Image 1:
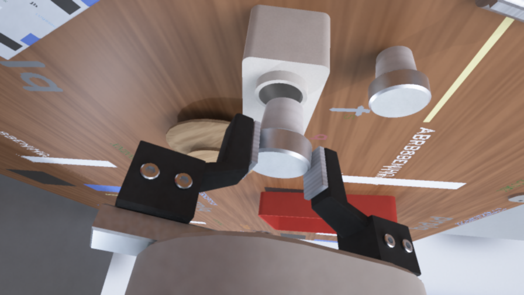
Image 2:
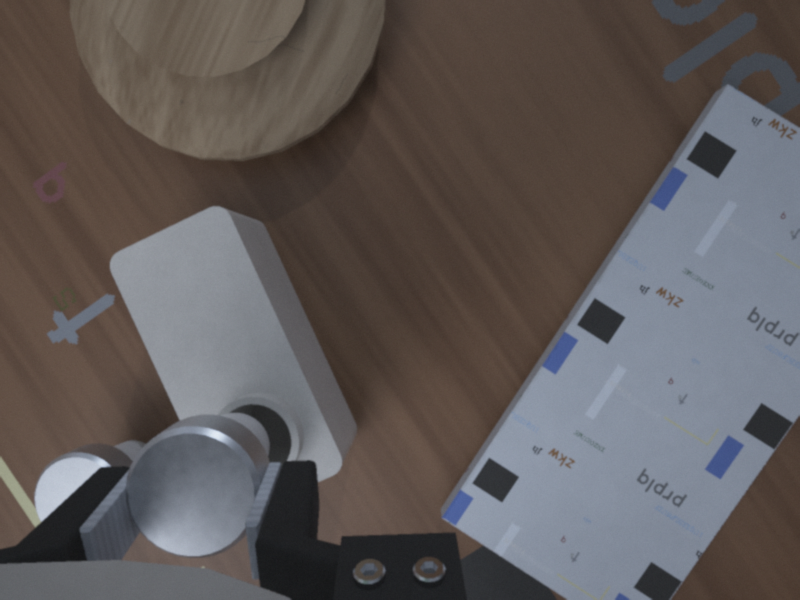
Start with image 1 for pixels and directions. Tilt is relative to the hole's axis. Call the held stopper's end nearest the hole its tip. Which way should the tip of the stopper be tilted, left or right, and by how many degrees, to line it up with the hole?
Left, 2 degrees
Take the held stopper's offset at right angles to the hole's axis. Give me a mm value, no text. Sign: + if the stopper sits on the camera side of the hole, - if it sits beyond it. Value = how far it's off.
-1.7
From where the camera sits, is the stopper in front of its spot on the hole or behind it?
behind
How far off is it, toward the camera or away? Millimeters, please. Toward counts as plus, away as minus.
-1.7 mm
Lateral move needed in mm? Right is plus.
-2.1 mm
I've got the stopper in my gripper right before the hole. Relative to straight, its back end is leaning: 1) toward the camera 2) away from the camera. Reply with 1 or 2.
1
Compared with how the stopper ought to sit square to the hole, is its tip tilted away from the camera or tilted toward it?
Away from the camera
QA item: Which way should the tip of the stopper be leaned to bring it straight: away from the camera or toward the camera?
The tip should be leaned 3° toward the camera.
